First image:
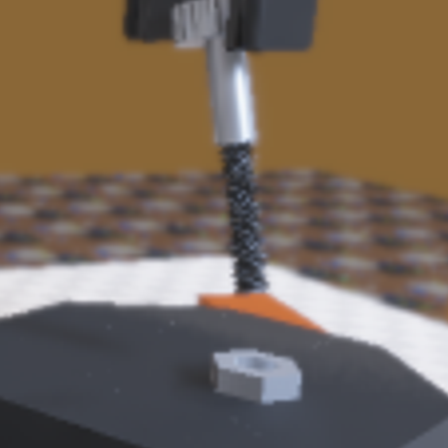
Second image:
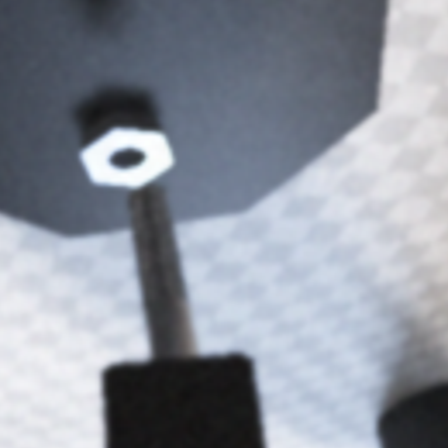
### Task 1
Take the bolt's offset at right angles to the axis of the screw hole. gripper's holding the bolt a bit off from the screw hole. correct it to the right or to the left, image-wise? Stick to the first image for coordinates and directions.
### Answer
to the right
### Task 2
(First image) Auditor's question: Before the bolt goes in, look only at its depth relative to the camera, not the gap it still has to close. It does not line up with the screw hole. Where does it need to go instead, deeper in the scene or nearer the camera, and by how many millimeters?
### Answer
Nearer the camera, 3.3 mm
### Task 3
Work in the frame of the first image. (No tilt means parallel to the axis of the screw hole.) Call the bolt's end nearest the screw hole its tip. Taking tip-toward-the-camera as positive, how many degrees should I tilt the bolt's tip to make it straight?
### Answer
-8 degrees
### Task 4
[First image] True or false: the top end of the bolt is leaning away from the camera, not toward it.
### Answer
True
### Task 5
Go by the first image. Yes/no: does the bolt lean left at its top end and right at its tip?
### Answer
yes
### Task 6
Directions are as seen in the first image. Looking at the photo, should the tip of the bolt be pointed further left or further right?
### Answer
It should be pointed further left.
